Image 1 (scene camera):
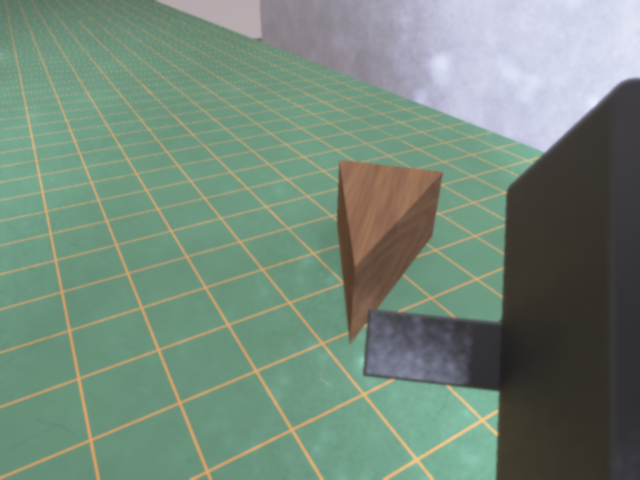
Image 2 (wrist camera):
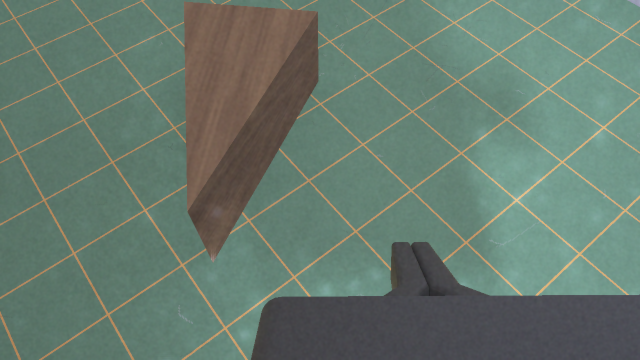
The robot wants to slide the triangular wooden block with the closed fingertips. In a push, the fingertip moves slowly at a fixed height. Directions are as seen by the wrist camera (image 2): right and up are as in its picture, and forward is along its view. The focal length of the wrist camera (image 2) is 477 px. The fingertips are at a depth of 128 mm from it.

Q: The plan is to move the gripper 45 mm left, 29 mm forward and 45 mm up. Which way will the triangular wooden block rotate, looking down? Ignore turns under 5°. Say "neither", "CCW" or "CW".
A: neither
